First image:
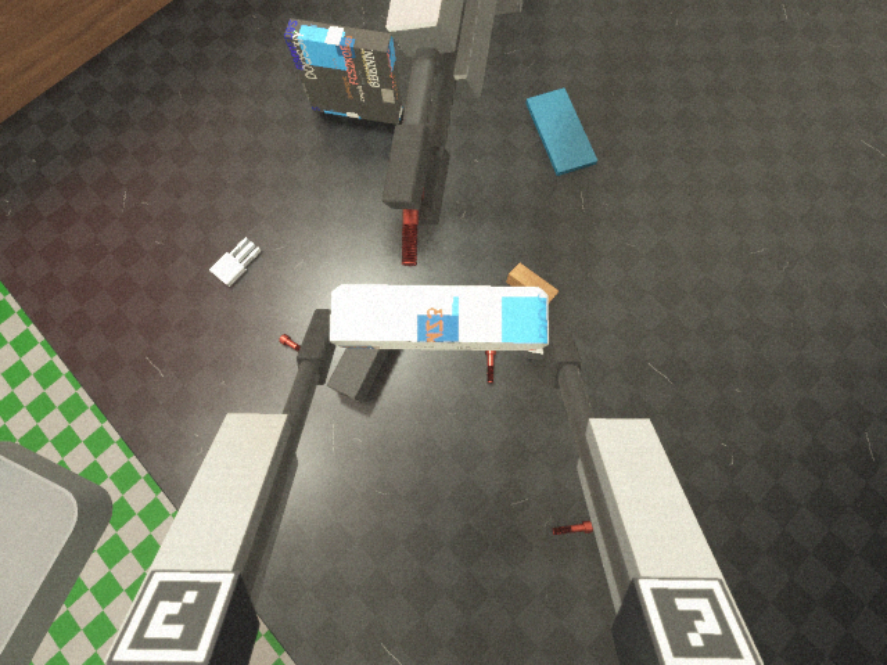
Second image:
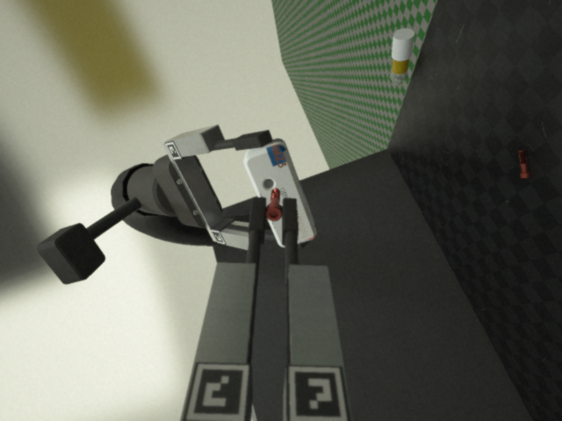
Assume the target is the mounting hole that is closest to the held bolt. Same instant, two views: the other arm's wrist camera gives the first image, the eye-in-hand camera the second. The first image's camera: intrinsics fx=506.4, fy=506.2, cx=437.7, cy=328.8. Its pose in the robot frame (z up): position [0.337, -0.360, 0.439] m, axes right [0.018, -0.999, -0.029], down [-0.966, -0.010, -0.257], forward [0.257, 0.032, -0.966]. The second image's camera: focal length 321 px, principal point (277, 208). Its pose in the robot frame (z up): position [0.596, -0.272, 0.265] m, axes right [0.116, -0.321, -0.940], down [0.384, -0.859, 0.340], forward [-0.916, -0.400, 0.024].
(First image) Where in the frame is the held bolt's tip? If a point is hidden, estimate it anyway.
(409, 264)

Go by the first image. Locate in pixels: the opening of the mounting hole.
(399, 290)

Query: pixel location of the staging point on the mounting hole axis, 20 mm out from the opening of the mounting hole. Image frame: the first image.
(400, 235)

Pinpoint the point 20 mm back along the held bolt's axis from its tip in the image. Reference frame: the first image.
(410, 211)

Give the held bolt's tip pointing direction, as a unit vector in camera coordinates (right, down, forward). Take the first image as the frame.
[-0.02, 0.99, -0.10]

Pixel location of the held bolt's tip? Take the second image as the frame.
(275, 192)

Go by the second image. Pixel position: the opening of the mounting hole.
(268, 184)

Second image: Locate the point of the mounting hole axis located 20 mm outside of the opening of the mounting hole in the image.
(267, 196)

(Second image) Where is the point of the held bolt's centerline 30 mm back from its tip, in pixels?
(273, 213)

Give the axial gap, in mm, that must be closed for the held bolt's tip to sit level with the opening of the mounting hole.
10 mm

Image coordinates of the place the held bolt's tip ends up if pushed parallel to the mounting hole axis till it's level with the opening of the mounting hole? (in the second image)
(275, 186)

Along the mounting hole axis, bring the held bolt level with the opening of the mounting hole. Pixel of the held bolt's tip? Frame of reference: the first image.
(408, 292)

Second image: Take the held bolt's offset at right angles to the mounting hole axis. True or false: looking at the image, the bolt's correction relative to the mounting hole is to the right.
False

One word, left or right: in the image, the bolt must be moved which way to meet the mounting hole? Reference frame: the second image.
left

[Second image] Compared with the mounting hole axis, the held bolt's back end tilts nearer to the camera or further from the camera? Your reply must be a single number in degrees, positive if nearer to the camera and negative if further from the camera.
-1

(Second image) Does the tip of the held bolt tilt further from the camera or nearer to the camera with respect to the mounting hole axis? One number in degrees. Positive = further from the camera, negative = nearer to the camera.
-1
